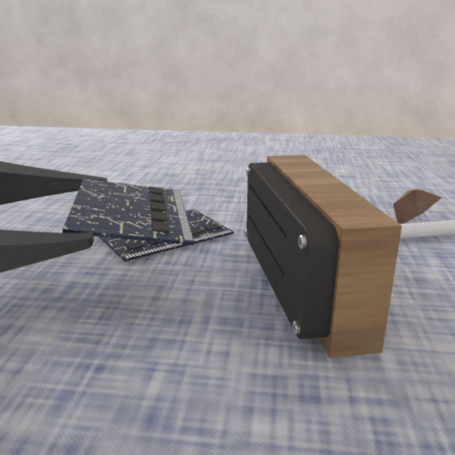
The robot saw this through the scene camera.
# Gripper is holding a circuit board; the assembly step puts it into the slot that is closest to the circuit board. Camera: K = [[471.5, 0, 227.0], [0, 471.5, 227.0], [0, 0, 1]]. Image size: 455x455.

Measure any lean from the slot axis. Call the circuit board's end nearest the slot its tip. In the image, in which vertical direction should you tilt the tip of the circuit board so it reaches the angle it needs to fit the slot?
Up

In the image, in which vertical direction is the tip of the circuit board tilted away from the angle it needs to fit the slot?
Down

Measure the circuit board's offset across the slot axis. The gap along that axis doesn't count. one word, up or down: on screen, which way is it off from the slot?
down

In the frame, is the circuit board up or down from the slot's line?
It's down from the line in the frame.

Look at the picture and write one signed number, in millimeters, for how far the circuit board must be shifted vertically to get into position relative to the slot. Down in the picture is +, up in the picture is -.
-1.2 mm

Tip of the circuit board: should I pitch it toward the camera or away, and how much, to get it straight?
Toward, 3.7°
